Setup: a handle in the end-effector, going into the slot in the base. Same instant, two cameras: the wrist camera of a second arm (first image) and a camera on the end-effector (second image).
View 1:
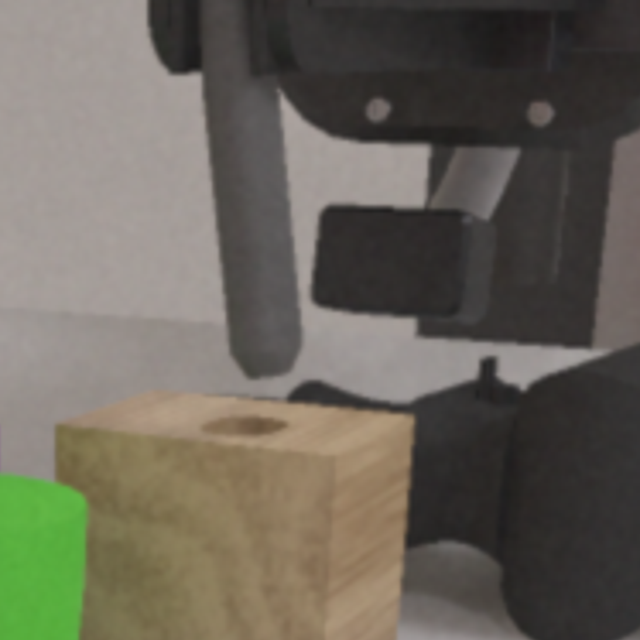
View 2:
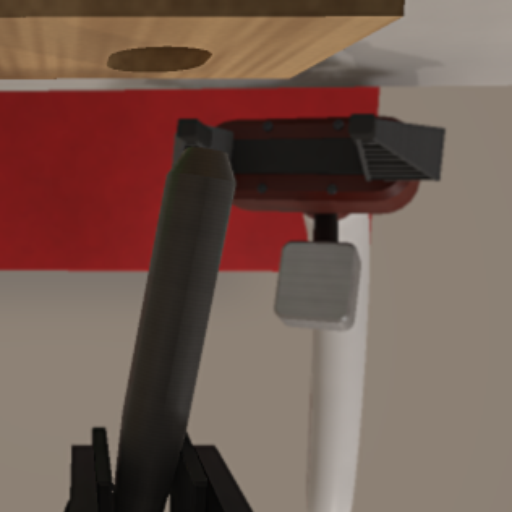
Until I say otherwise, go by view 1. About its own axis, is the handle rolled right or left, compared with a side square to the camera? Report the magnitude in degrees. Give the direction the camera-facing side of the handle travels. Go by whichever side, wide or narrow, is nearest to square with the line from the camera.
22 deg left
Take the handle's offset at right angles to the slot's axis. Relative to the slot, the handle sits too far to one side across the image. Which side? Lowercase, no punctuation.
right
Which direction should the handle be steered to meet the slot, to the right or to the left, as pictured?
It should be steered to the left.
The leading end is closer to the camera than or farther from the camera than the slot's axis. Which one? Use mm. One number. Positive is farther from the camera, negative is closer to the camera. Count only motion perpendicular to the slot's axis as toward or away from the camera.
-14
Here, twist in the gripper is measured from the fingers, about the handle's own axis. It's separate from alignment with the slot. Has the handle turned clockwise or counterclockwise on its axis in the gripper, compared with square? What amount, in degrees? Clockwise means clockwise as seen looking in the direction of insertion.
0 deg
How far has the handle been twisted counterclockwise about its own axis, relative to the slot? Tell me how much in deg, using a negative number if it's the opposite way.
+1
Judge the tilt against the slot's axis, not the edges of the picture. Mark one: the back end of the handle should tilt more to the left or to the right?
right
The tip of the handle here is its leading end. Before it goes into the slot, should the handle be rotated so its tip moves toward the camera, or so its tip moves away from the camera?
It should be rotated so its tip moves away from the camera.
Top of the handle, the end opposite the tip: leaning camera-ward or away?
Away
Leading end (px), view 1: [269, 375]
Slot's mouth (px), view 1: [244, 425]
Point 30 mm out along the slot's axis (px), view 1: [253, 234]
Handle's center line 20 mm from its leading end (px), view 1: [255, 240]
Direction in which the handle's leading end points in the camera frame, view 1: [0.13, 0.96, 0.25]
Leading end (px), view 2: [205, 151]
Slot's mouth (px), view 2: [157, 60]
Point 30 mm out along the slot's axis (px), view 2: [153, 295]
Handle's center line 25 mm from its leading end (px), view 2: [172, 321]
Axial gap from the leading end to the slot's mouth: 11 mm
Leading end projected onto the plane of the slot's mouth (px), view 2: [207, 75]
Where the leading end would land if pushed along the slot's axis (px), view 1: [266, 444]
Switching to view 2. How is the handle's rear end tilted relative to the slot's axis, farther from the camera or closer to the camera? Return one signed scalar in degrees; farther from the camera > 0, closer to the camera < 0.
-2
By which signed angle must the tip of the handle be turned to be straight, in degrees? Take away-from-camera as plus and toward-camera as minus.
-2°
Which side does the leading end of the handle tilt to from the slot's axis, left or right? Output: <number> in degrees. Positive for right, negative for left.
+9
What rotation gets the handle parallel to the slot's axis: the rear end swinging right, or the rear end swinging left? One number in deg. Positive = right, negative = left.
+9
